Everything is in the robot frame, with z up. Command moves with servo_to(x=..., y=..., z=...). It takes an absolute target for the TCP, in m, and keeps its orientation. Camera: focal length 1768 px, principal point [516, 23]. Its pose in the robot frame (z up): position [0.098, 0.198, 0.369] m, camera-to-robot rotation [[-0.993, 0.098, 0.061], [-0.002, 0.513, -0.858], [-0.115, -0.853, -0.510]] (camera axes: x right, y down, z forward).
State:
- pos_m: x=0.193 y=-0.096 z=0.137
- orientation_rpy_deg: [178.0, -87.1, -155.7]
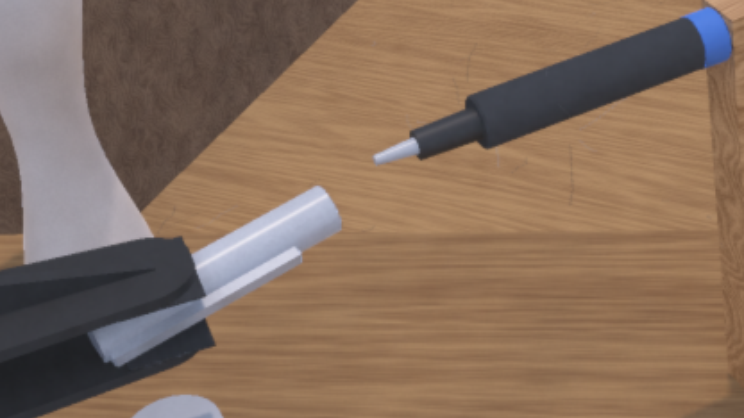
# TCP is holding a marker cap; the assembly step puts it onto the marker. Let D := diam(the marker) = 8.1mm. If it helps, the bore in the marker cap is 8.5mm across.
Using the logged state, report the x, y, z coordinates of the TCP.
x=0.193 y=-0.096 z=0.137
